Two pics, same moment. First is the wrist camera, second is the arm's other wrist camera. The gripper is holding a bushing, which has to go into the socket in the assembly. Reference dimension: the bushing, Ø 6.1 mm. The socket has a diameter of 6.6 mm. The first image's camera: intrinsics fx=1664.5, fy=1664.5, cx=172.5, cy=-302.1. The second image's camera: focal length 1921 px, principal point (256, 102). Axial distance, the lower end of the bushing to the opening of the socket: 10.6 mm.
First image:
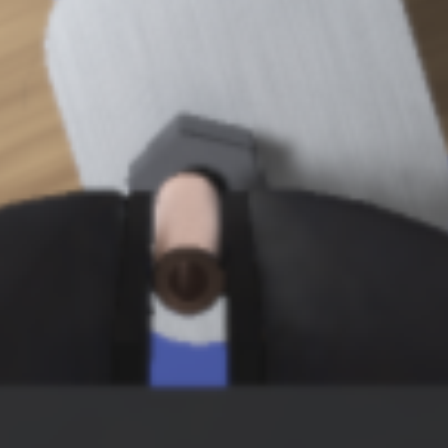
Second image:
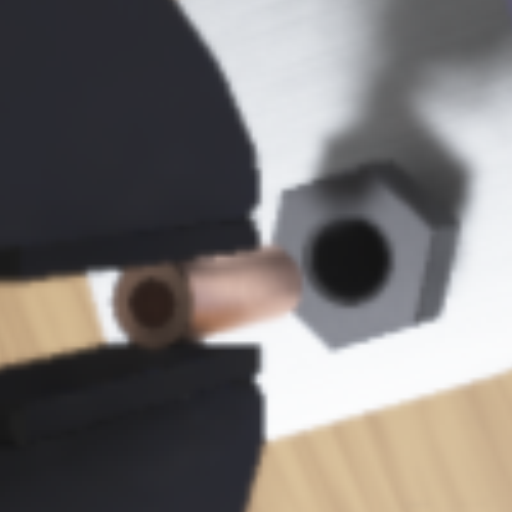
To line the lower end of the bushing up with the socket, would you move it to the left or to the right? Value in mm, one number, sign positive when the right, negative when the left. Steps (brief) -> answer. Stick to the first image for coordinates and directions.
Tip at (187, 205), socket at (200, 201)
Gap along the axis ≈ 10.6 mm
Pushed straight in, it lands at (189, 172)
Its miss has a component of 12.0 px to the left
Scale that way ≈ 9.76 px/mm
Offset = 12.0 / 9.76 = 1.2 mm
So: 1.2
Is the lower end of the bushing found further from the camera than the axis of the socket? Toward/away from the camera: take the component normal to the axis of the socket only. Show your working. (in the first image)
The first image: tip at (187, 205), socket at (200, 201)
The second image: tip at (263, 283), socket at (347, 258)
Let g be the gap along the axis, d the offset away from the first image's camera, and s the offset to the right in the first image
s ≈ -1.2 mm
In the first image it looks 0.4 mm out along the axis: 0.31 g + 0.95 d + 0.01 s = 0.4
In the second image it looks 6.5 mm out along the axis: 0.33 g - 0.92 d - 0.21 s = 6.5
Solving: g = 10.5 mm, d = -3.0 mm
So: no
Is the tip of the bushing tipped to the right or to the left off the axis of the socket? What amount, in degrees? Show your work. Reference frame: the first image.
Tip at (187, 205)
10 mm back along its center line: (188, 241)
If it were straight, that would be at (186, 241)
The difference has a component of 1.5 px to the right
At about 11.1 px/mm, that's 1.5 / 11.1 = 0.1 mm
Its rear end leans asin(0.1 / 10) = 1° that way, so its tip points to the left
So: left, 1°
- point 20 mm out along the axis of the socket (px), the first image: (199, 272)
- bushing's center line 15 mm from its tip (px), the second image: (181, 298)
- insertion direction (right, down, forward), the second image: [0.37, 0.01, 0.93]
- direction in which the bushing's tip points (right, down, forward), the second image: [0.37, 0.02, 0.93]
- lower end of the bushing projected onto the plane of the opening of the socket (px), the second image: (312, 272)
